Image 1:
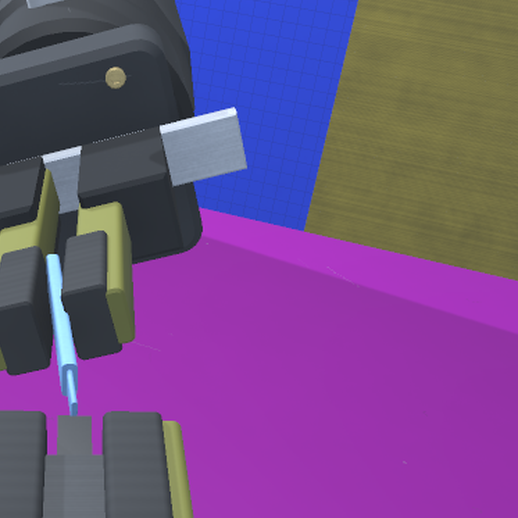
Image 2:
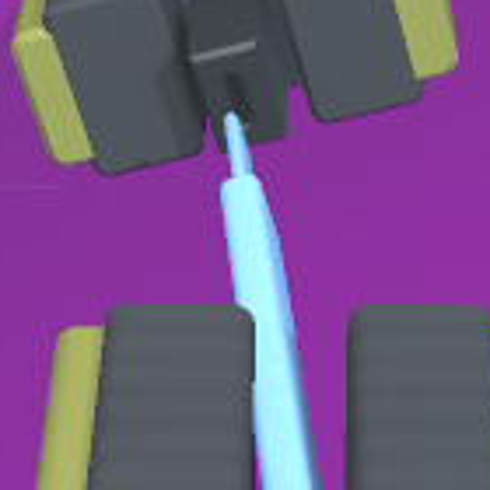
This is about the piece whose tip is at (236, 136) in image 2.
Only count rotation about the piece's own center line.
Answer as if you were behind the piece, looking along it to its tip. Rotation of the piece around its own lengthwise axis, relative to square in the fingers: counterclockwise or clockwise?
counterclockwise

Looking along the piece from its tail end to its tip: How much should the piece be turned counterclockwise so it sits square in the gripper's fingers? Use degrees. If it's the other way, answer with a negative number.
-16
